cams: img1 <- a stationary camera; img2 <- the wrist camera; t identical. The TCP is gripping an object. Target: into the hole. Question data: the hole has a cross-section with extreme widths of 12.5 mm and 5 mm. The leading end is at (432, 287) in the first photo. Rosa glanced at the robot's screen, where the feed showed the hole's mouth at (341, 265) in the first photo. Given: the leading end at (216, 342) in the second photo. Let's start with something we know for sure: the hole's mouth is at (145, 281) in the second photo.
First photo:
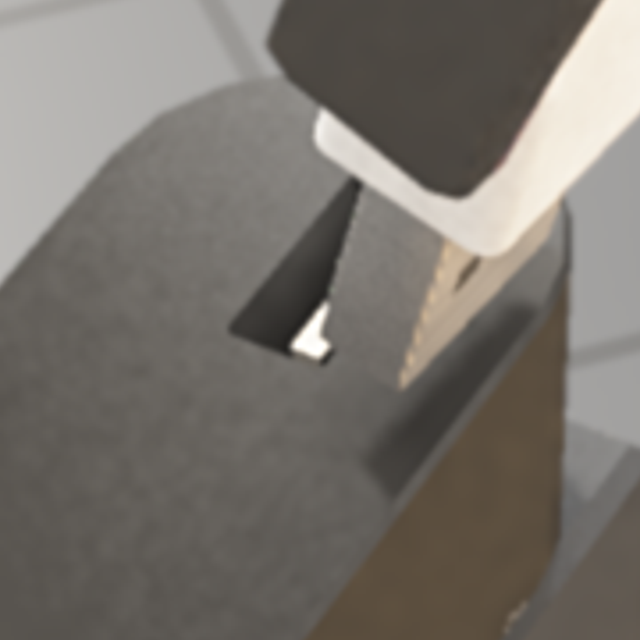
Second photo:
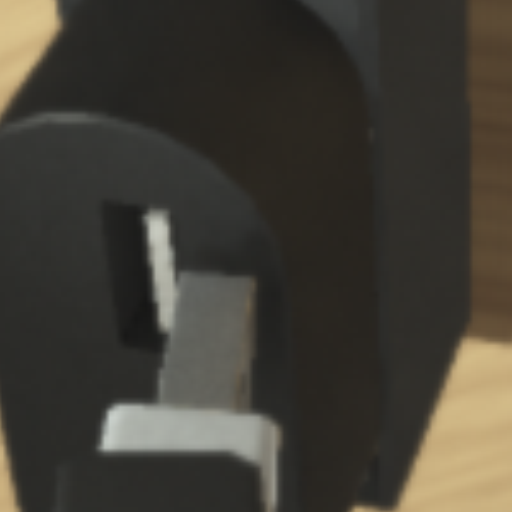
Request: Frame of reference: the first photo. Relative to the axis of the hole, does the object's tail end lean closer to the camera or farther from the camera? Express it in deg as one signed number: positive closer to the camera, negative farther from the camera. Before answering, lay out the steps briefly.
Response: Leading end at (432, 287)
10 mm back along its center line: (481, 142)
If it were straight, that would be at (435, 117)
The difference has a component of 20.7 px closer to the camera
At about 15.94 px/mm, that's 20.7 / 15.94 = 1.3 mm
Its tail end leans asin(1.3 / 10) = 7° that way, so its leading end points farther from the camera
So: 7
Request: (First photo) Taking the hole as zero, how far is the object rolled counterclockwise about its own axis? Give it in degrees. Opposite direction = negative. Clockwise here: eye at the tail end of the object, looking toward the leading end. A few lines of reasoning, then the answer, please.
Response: Across its leading end, its midline runs from (391, 259) to (474, 316)
Matched to the hole, that would run from (388, 262) to (477, 313)
So it's rolled about 5° clockwise
So: -5
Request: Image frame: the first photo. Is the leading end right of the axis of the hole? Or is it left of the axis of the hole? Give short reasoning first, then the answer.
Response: Leading end at (432, 287), hole at (341, 265)
Gap along the axis ≈ 2.5 mm
Pushed straight in, it lands at (432, 329)
Its miss has a component of 91.5 px right
Scale that way ≈ 22.72 px/mm
Offset = 91.5 / 22.72 = 4.0 mm
So: right
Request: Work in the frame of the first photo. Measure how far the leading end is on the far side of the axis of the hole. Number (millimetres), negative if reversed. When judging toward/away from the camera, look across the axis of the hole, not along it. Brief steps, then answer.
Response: The first photo: leading end at (432, 287), hole at (341, 265)
The second photo: leading end at (216, 342), hole at (145, 281)
Let g be the gap along the axis, d the offset away from the first photo's camera, and s the offset to the right in the first photo
s ≈ 4.0 mm
In the first photo it looks -1.0 mm out along the axis: 0.72 g + 0.69 d - 0.01 s = -1.0
In the second photo it looks 1.2 mm out along the axis: 0.74 g - 0.39 d - 0.55 s = 1.2
Solving: g = 2.5 mm, d = -4.0 mm
So: -4.0
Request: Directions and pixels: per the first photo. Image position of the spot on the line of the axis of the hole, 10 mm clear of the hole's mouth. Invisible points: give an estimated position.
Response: (341, 97)
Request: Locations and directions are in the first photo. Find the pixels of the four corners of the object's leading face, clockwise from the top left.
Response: (467, 182), (549, 237), (397, 397), (313, 339)
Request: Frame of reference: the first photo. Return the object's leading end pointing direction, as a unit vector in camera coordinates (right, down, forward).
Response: [-0.20, 0.63, 0.75]
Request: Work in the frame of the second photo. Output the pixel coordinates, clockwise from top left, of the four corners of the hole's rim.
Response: (98, 199), (174, 212), (191, 360), (119, 345)
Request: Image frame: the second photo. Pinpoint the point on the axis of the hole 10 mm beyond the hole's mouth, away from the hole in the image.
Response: (84, 389)
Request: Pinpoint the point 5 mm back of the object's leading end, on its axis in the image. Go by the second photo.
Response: (207, 401)
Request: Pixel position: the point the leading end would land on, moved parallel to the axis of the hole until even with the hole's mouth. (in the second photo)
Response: (229, 315)
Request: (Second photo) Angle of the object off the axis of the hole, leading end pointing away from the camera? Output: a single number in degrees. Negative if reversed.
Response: 5
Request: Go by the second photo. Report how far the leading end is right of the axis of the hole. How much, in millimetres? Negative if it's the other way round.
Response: 5.6
